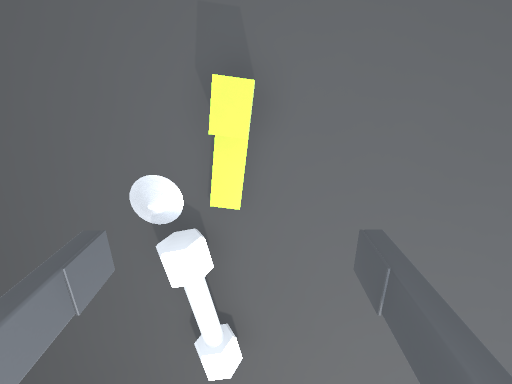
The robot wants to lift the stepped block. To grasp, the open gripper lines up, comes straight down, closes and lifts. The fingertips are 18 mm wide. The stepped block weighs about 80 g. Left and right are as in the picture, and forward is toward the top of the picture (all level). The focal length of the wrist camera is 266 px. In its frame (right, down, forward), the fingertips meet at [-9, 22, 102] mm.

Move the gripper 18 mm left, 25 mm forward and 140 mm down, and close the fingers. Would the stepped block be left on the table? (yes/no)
no
